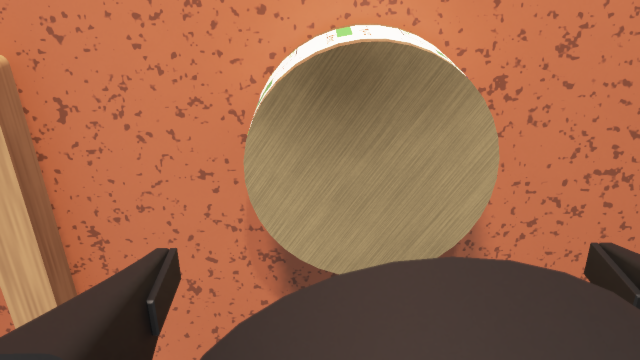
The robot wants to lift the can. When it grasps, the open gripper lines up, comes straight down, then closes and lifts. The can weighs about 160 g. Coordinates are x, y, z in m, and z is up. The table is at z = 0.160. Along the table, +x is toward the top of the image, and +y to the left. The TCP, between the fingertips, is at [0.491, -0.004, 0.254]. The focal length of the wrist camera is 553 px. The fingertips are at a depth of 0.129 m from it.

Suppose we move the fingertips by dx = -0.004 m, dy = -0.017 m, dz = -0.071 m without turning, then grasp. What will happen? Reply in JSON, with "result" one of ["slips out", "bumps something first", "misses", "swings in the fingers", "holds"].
{"result": "bumps something first"}

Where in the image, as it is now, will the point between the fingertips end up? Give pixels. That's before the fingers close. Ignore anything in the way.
[407, 159]

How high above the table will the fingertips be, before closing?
0.023 m
